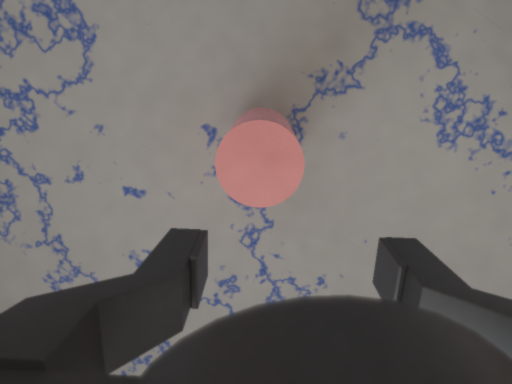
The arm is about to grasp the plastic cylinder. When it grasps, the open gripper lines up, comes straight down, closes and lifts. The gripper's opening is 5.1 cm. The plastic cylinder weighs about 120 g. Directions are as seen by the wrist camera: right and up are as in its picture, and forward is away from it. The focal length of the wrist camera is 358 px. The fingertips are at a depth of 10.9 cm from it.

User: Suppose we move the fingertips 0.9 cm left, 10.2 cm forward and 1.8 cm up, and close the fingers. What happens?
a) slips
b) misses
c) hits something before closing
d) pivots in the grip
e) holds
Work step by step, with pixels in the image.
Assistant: Open fingertips: (215, 192) and (301, 196)
Their height above the table: 6.1 cm
Way in: clear.
The fingers overlap it by 2.2 cm from their tips.
They meet a corner or a slope.
That's too steep for friction to hold.
Answer: a
